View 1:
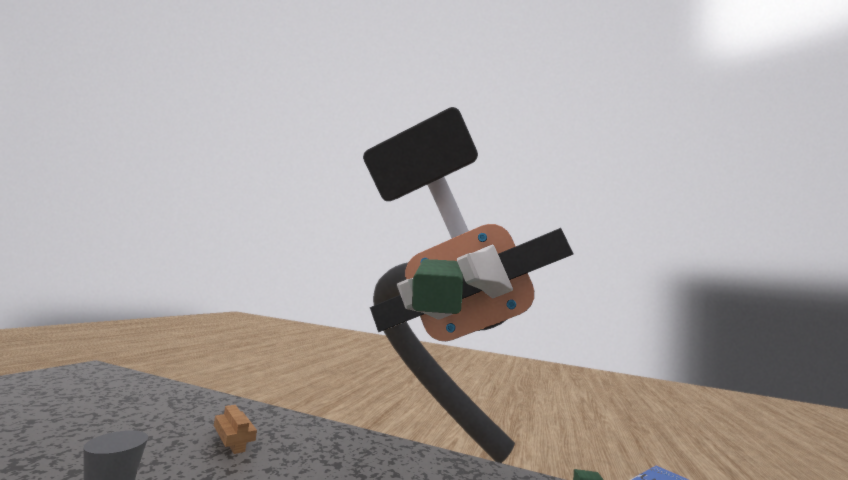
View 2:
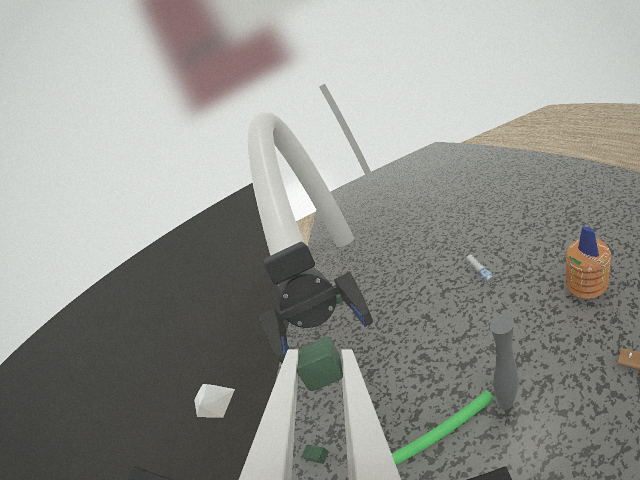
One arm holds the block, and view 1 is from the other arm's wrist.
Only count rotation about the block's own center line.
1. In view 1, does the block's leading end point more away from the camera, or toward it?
toward
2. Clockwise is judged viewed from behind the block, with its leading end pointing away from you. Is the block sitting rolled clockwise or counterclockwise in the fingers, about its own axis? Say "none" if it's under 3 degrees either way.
counterclockwise
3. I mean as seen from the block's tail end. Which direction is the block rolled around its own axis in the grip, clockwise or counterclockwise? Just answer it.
counterclockwise
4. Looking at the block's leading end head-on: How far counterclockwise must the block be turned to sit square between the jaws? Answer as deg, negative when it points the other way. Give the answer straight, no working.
27
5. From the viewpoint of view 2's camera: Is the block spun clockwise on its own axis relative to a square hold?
no
